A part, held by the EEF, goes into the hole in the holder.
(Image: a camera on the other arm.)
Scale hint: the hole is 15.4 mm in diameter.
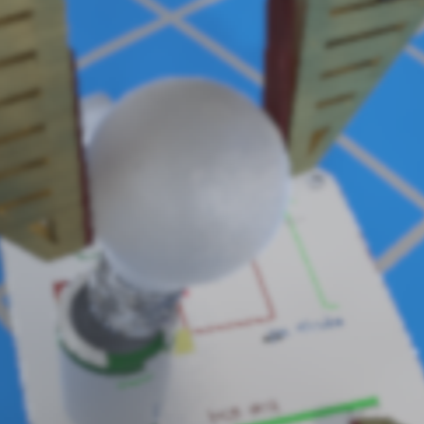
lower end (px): [130, 298]
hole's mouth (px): [116, 312]
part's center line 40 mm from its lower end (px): [208, 131]
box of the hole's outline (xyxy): [68, 273, 164, 353]
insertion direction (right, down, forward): [0.01, 0.59, 0.81]
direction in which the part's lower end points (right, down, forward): [-0.19, 0.52, 0.83]
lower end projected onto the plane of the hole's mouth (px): [129, 310]
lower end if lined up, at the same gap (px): [117, 300]
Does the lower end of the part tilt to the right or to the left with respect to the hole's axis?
left
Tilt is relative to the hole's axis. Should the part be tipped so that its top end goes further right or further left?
left
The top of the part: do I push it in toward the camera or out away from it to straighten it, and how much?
Out away from the camera, 3.7 degrees
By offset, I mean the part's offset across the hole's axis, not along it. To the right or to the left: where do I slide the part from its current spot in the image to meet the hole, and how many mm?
To the left, 2.1 mm
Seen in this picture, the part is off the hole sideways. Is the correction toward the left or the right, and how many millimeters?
Toward the left, 2.1 mm
